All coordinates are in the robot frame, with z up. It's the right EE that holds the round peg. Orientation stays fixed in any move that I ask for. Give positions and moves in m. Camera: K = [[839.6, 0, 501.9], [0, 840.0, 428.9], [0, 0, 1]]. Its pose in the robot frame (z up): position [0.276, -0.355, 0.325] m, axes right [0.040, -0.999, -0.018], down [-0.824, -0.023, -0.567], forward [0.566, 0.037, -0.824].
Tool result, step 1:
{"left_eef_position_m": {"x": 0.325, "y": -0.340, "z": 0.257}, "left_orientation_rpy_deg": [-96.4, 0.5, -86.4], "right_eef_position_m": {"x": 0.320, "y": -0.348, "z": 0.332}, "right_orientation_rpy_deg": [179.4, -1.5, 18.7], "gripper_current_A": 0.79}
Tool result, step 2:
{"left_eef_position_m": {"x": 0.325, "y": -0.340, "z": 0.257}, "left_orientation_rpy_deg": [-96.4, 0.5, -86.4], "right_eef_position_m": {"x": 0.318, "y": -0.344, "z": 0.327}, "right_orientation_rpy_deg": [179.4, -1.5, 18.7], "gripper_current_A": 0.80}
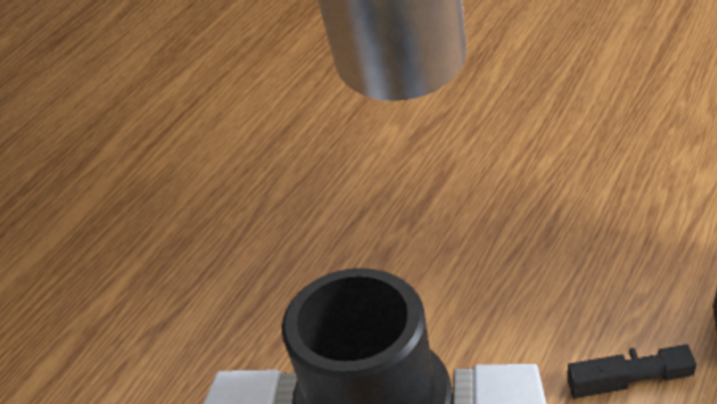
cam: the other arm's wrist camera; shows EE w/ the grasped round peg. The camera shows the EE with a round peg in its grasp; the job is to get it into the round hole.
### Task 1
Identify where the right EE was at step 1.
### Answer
{"x": 0.320, "y": -0.348, "z": 0.332}
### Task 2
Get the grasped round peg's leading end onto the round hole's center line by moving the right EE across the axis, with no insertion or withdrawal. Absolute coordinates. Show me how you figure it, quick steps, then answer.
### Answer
Now at {"x": 0.318, "y": -0.344, "z": 0.327}
Move by {"x": -0.003, "y": 0.006, "z": 0.000}
x: 0.318 - 0.003 = 0.315
y: -0.344 + 0.006 = -0.338
z: 0.327 + 0.000 = 0.327
=> {"x": 0.315, "y": -0.338, "z": 0.327}
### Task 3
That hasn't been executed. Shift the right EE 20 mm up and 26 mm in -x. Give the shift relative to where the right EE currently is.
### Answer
{"x": -0.026, "y": 0.000, "z": 0.020}
